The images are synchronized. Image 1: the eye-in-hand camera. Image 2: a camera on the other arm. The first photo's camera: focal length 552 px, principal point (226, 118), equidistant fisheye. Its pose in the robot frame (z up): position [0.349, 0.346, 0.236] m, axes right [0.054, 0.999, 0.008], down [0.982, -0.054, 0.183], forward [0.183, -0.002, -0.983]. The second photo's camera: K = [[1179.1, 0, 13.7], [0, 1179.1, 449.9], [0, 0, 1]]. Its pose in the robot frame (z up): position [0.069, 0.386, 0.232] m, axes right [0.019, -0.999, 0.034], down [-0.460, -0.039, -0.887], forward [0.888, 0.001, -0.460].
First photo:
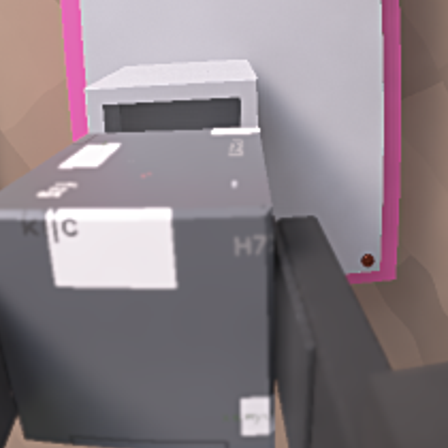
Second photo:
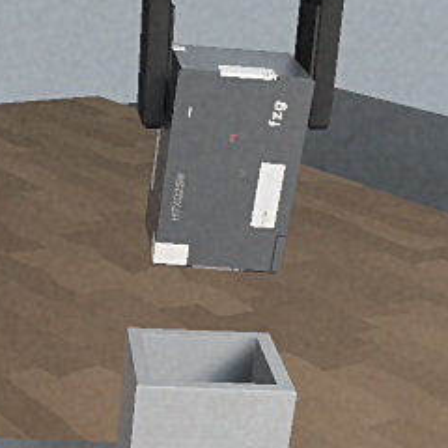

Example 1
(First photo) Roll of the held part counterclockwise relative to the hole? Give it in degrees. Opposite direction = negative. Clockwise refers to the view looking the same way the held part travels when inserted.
-1
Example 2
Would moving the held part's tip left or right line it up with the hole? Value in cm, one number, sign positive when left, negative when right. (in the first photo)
0.29
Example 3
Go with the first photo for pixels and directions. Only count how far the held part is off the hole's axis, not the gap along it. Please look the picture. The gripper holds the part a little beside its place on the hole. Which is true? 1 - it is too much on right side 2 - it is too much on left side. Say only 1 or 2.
1
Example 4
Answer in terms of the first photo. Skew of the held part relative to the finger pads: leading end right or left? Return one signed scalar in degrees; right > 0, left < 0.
4
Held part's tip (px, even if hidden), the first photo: (177, 212)
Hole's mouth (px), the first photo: (175, 168)
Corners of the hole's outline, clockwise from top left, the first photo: (102, 104), (240, 97), (246, 228), (116, 233)
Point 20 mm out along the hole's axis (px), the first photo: (168, 192)
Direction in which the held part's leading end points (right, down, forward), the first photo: [0.03, -0.15, 0.99]
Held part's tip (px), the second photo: (208, 248)
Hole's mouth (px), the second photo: (206, 357)
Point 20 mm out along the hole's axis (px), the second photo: (214, 292)
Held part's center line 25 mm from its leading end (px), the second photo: (222, 159)
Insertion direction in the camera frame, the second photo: [-0.03, 0.89, 0.46]
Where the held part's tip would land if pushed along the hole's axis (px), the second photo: (196, 357)
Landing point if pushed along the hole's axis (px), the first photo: (187, 168)
